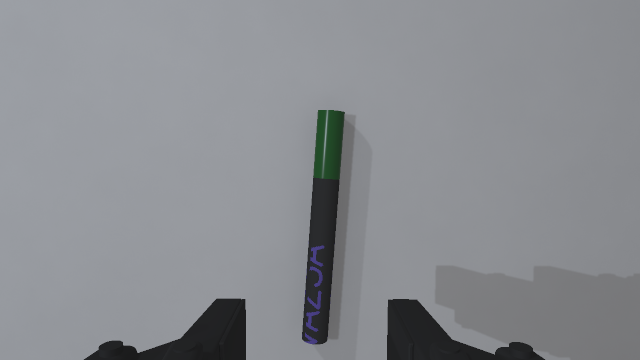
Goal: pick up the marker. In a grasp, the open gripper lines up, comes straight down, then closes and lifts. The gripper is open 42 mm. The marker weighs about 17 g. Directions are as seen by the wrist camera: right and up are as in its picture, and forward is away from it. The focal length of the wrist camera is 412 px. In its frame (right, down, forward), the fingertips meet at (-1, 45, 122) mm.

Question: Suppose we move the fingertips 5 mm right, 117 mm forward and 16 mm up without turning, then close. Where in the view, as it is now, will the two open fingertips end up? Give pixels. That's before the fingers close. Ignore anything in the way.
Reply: (290, 229) and (362, 229)

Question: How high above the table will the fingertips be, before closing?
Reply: 19 mm

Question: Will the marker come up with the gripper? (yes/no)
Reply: no
